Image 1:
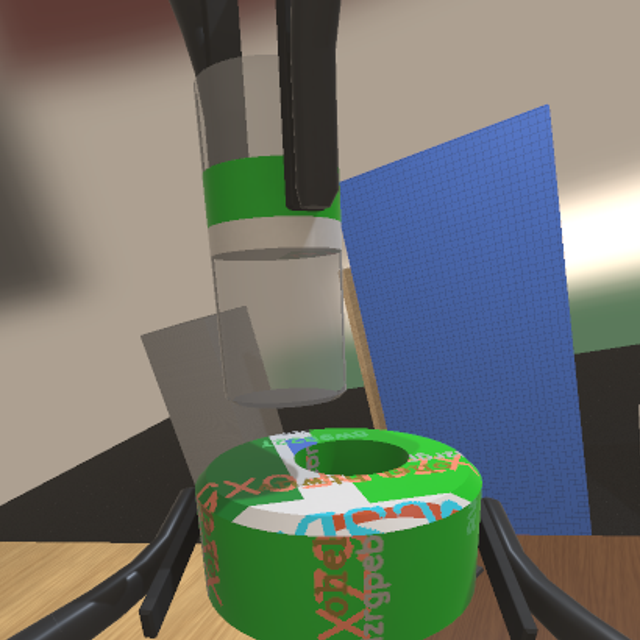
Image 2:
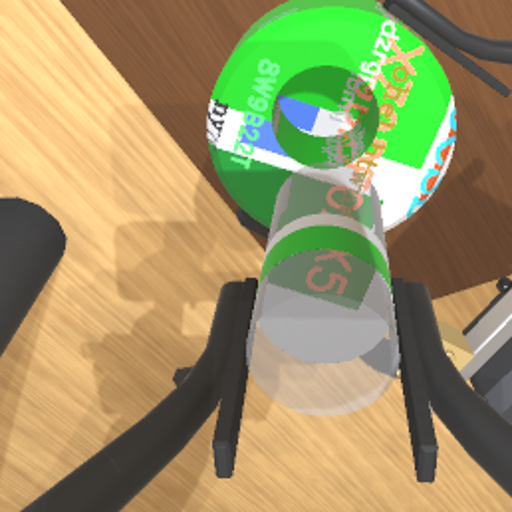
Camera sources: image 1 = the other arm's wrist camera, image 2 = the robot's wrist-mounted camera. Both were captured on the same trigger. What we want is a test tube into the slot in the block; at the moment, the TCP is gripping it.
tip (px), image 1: (286, 397)
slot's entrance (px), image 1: (351, 455)
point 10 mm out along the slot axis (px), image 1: (350, 407)
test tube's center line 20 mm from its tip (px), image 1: (278, 278)
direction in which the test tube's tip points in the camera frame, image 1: [0.05, 0.96, 0.28]
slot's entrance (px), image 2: (325, 119)
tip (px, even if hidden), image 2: (327, 208)
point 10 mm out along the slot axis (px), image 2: (325, 135)
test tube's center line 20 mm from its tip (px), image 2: (325, 258)
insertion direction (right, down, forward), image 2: [0.06, -0.46, 0.89]
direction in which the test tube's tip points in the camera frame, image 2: [0.08, -0.46, 0.89]
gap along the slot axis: 14 mm
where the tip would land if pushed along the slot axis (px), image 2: (327, 181)
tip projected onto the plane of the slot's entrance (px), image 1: (290, 471)
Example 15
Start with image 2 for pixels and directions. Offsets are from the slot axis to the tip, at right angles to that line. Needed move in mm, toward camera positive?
14 mm
